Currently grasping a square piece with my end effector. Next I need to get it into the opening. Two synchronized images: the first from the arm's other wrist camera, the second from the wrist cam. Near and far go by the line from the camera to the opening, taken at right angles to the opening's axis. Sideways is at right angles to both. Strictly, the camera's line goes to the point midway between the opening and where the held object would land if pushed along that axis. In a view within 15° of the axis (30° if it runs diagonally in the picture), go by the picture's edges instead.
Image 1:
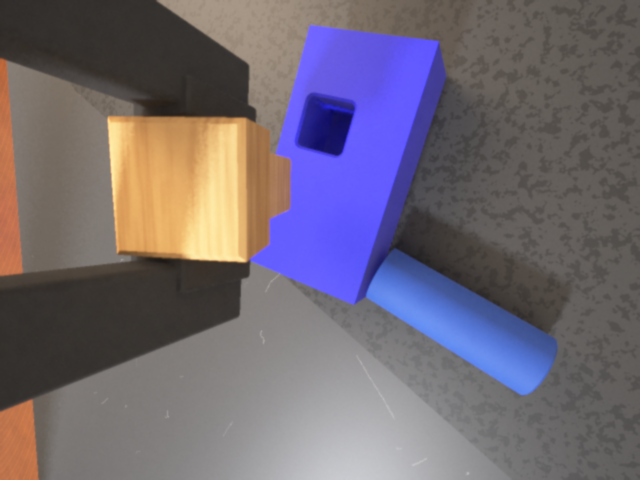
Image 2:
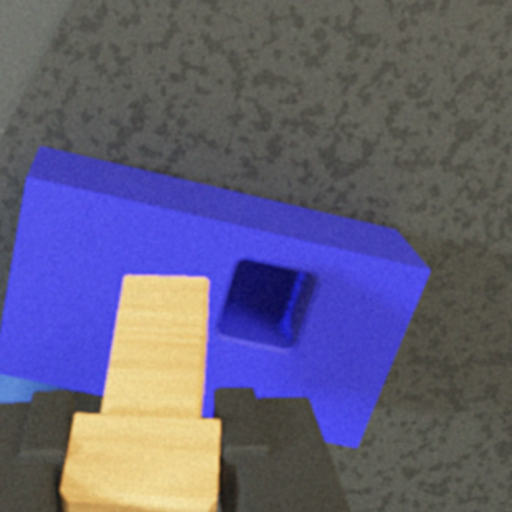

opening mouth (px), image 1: [324, 124]
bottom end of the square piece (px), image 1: [265, 183]
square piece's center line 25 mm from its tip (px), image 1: [237, 185]
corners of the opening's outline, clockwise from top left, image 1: [309, 93], [356, 103], [340, 156], [295, 144]
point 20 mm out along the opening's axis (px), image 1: [297, 107]
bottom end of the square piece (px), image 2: [166, 309]
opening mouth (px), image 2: [266, 306]
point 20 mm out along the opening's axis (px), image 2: [280, 346]
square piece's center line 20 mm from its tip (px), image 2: [157, 385]
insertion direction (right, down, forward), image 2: [0.00, -0.50, 0.87]
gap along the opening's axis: 21 mm
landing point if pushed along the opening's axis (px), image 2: [163, 270]
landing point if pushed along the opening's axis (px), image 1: [298, 189]
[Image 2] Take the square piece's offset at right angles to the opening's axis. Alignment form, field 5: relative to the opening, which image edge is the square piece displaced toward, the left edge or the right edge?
Left edge
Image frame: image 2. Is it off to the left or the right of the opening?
left
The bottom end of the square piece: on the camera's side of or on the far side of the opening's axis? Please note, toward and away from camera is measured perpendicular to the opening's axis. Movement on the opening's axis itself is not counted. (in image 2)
camera's side
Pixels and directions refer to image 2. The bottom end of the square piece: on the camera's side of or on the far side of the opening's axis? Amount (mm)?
13 mm to the camera's side
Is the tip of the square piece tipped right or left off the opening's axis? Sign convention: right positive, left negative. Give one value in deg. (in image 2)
10
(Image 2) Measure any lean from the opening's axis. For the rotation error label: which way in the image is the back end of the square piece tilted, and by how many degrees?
Left, 10°
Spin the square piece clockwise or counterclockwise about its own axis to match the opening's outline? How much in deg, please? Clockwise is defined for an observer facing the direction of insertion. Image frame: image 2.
14° clockwise
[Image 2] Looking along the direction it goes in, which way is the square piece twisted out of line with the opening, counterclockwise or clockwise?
It's twisted 14° counterclockwise out of line.
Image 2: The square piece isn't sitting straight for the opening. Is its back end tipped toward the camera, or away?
Away
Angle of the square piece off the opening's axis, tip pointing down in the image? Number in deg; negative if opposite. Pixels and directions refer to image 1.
0
